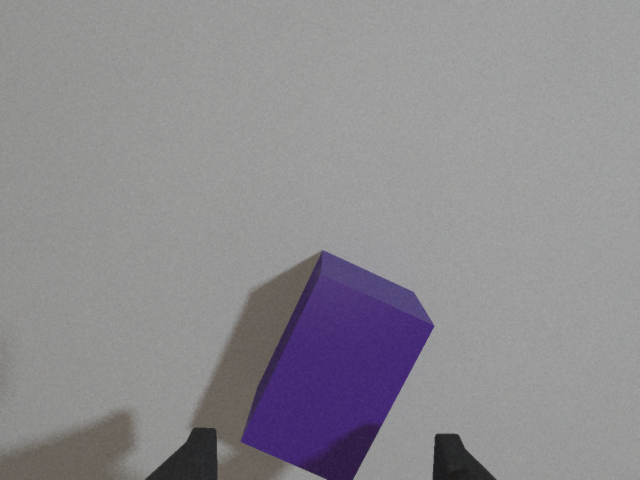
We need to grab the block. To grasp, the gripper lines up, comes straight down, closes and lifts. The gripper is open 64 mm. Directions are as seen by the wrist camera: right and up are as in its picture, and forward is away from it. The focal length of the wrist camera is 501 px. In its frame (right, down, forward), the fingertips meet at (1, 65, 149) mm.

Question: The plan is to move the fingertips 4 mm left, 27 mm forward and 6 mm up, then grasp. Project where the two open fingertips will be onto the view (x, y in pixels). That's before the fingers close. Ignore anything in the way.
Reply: (221, 405) and (404, 409)

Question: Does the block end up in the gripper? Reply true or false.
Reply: false
